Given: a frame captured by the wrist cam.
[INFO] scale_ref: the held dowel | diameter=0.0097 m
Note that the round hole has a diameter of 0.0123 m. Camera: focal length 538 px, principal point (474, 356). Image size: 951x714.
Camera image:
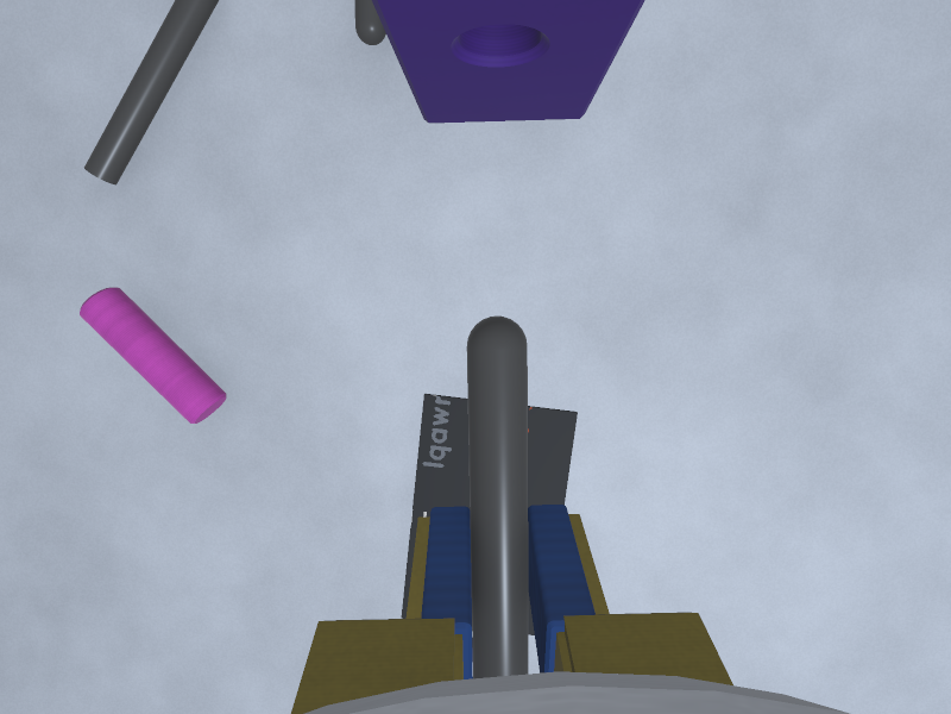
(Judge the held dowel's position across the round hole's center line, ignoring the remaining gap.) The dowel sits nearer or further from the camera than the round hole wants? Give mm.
Further, 1.1 mm.
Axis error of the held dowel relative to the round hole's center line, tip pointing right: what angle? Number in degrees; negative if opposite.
0
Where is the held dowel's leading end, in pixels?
(496, 316)
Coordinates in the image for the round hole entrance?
(500, 47)
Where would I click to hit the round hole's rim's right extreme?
(541, 46)
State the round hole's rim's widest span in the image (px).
83
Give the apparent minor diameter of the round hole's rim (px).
36
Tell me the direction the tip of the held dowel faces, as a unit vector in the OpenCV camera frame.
[-0.02, -0.99, -0.14]
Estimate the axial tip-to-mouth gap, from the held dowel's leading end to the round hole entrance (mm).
39.6
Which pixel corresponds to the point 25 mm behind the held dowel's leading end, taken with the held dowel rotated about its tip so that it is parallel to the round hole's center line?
(498, 467)
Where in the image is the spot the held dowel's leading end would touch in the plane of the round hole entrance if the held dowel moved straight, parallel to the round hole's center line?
(493, 51)
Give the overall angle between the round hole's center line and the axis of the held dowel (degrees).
0
